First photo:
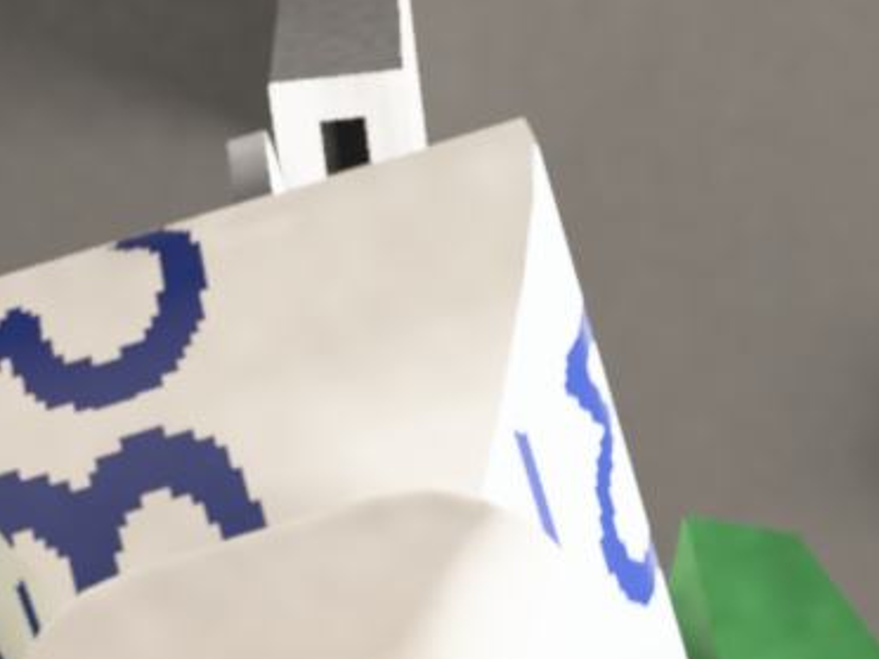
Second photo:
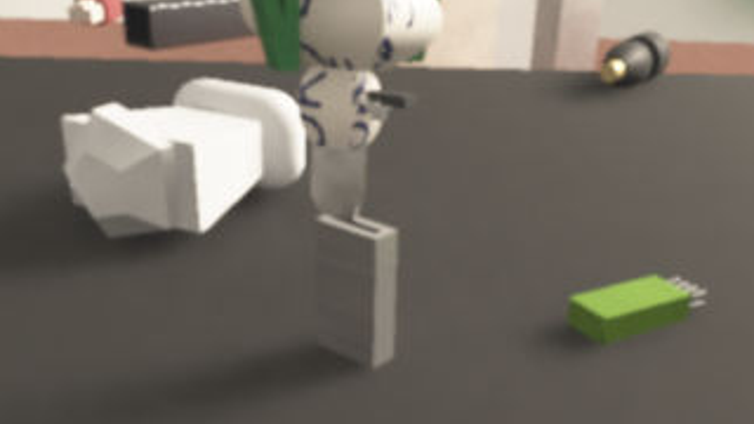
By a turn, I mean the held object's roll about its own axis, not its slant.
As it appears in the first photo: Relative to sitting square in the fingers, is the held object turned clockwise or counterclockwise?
Counterclockwise
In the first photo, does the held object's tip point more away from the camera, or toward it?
Away
